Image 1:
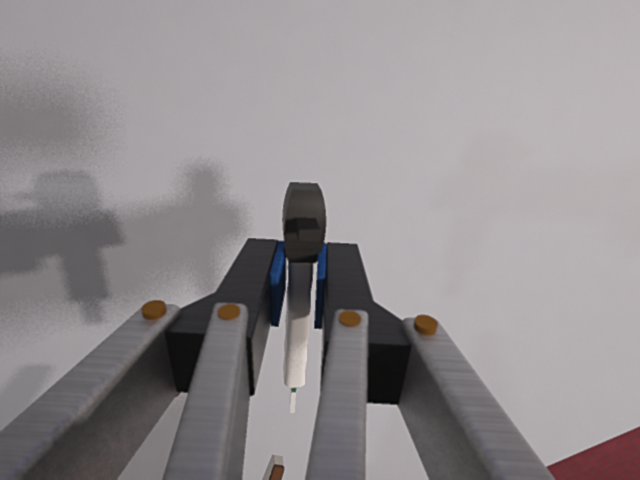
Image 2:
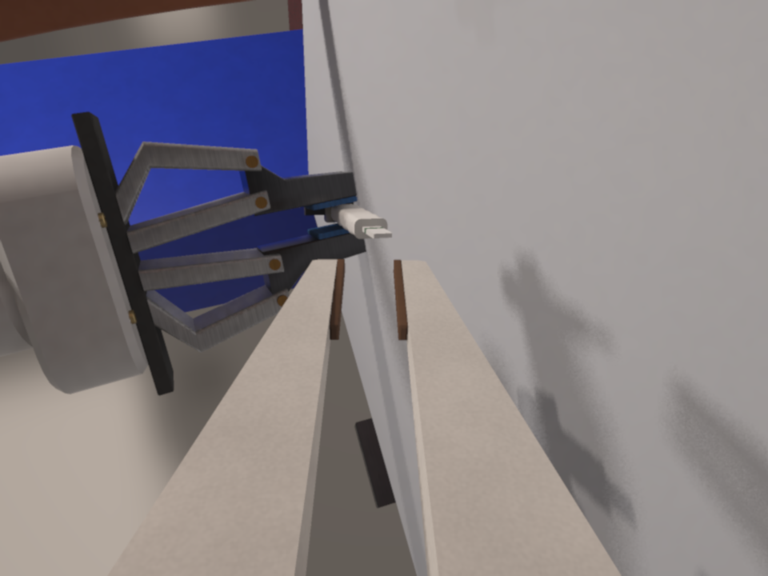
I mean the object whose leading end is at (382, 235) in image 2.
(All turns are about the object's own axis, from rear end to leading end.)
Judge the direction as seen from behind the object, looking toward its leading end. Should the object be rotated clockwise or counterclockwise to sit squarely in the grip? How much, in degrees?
9° clockwise

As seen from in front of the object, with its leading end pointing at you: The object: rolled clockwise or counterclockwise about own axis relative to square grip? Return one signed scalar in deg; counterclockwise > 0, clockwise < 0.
-9

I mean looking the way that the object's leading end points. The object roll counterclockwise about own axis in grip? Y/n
Yes

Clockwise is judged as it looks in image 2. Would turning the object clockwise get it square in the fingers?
No
